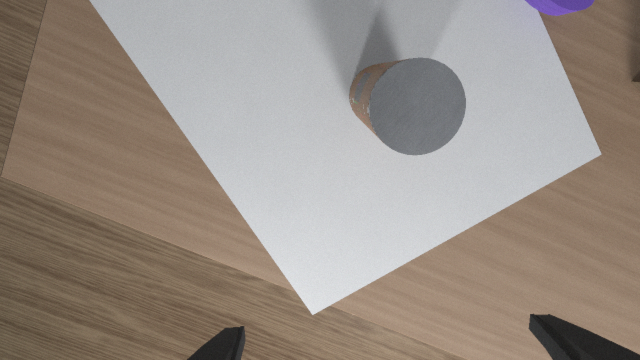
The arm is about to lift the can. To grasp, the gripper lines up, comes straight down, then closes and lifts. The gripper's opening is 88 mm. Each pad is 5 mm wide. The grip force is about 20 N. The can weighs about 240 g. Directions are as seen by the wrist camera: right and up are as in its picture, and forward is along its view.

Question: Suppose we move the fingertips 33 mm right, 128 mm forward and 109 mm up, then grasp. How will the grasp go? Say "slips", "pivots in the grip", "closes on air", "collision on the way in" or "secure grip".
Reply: secure grip
